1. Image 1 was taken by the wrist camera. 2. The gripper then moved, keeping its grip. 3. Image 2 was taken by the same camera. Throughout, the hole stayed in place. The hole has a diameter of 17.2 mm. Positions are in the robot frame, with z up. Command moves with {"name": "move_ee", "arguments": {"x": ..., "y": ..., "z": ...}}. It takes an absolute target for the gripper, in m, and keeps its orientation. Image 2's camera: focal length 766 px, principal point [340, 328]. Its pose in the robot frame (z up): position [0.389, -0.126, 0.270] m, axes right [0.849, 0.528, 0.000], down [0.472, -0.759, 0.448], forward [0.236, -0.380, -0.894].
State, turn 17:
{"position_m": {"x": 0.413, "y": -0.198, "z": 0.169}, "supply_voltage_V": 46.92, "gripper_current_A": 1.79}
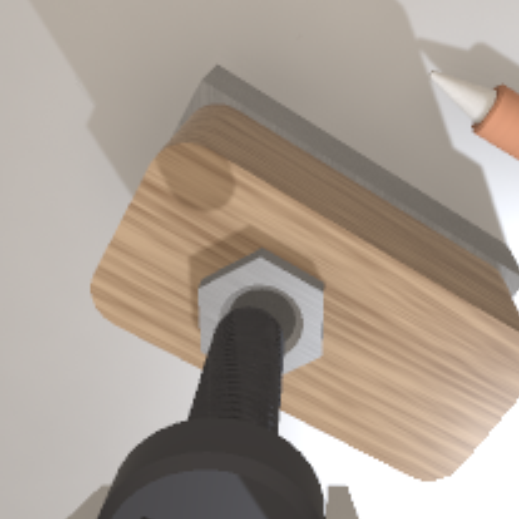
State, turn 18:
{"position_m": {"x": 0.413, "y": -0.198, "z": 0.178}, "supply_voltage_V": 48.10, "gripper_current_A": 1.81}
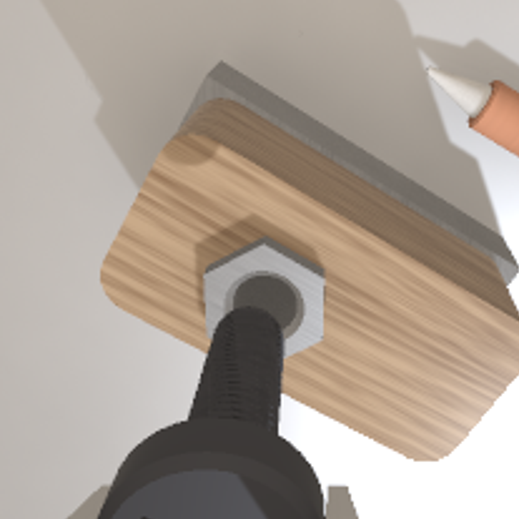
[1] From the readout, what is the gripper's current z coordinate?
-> 0.178 m
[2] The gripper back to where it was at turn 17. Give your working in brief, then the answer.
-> Now at {"x": 0.413, "y": -0.198, "z": 0.178}
Move by {"x": 0.000, "y": 0.000, "z": -0.009}
x: 0.413 + 0.000 = 0.413
y: -0.198 + 0.000 = -0.198
z: 0.178 - 0.009 = 0.169
Answer: {"name": "move_ee", "arguments": {"x": 0.413, "y": -0.198, "z": 0.169}}
